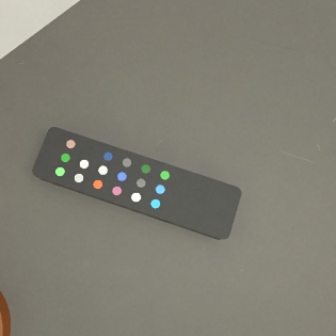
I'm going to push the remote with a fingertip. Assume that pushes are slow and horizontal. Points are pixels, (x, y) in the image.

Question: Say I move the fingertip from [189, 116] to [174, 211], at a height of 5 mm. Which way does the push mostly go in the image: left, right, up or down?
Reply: down

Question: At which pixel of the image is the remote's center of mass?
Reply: [136, 183]

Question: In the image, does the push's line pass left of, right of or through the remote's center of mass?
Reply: Right of it

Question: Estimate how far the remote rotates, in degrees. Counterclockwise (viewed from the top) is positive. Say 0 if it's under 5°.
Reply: -28
